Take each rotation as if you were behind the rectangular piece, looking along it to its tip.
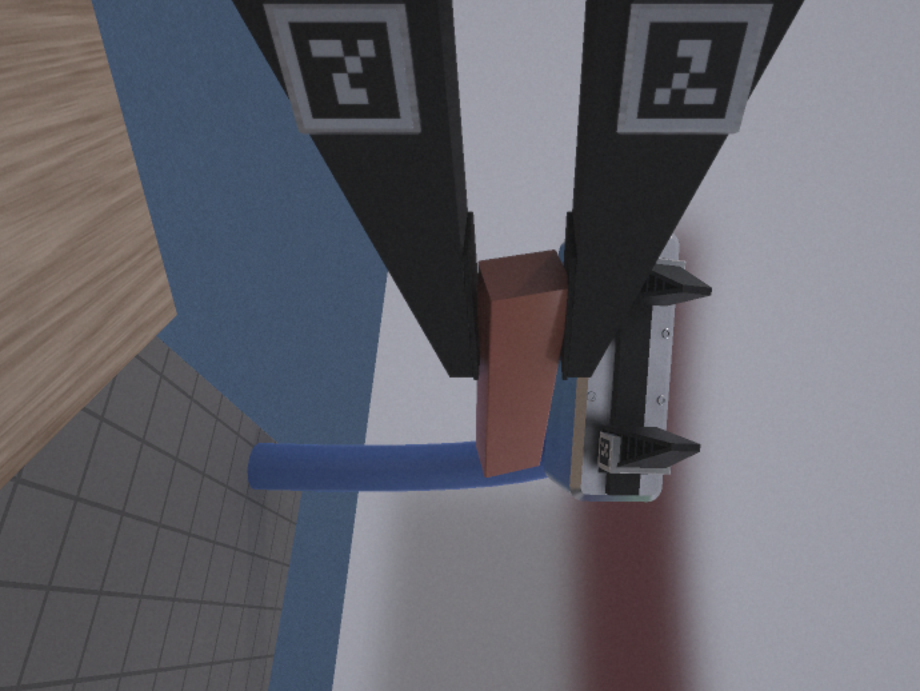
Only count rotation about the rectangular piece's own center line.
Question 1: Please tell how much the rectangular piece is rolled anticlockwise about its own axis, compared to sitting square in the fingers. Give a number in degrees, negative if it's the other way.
16
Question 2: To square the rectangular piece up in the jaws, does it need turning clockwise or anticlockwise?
Clockwise
